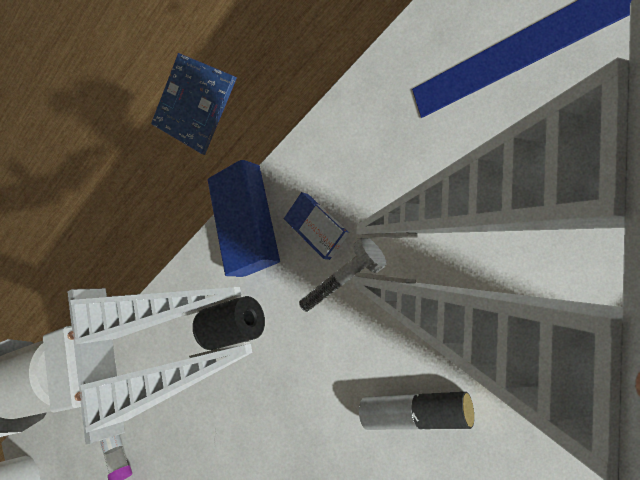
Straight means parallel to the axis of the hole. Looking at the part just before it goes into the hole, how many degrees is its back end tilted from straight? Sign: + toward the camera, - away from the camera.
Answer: -1.8°

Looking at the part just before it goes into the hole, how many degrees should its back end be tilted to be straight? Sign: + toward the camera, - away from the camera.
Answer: +1.8°

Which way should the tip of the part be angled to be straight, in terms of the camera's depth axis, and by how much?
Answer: Away from the camera, 1.8°

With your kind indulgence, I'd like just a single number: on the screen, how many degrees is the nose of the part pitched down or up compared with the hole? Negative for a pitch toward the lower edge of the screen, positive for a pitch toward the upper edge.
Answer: -18.9°

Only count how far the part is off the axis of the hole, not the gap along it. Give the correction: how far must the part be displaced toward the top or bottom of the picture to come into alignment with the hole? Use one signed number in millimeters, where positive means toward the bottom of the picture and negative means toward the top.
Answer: -1.6 mm
